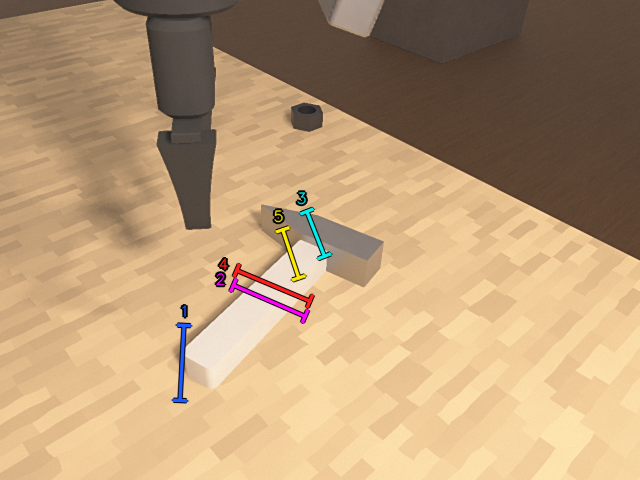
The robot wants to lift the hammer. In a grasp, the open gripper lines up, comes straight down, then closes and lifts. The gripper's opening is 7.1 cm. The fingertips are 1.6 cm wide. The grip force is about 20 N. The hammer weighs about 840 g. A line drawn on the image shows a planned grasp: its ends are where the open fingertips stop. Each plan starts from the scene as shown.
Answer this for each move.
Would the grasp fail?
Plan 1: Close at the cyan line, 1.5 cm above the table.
Yes.
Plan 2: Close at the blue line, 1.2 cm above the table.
Yes.
